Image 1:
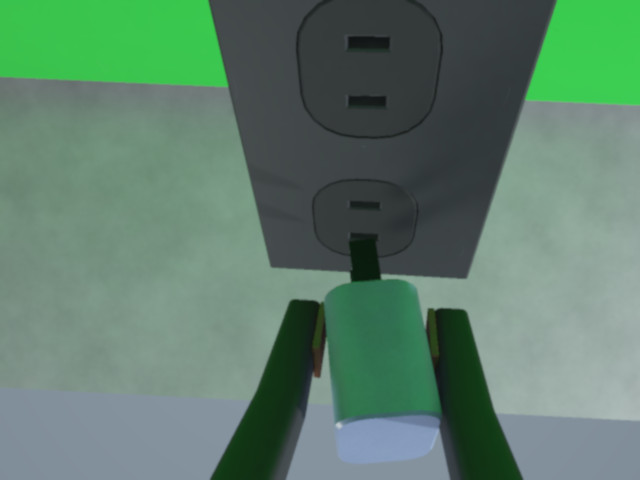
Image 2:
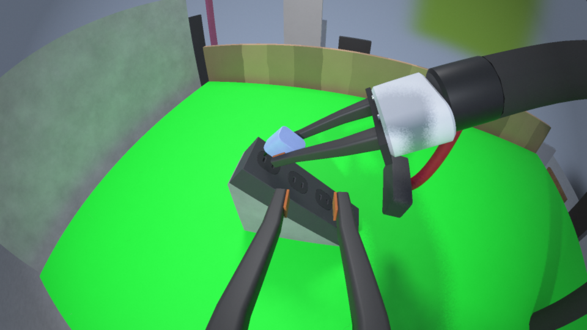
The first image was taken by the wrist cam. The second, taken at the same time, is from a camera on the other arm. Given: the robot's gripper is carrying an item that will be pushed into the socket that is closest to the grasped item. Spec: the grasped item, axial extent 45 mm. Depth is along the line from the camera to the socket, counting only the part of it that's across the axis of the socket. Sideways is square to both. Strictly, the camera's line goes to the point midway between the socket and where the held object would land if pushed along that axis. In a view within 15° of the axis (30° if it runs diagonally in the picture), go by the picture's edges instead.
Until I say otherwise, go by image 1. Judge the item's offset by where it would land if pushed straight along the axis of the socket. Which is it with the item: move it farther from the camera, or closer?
Move it closer to the camera, 4.3 mm.
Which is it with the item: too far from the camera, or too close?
Too far from the camera, 4.3 mm.
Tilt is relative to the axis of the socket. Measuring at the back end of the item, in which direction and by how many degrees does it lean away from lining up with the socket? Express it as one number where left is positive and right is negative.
-10°
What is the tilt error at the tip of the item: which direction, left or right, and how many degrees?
Left, 10°
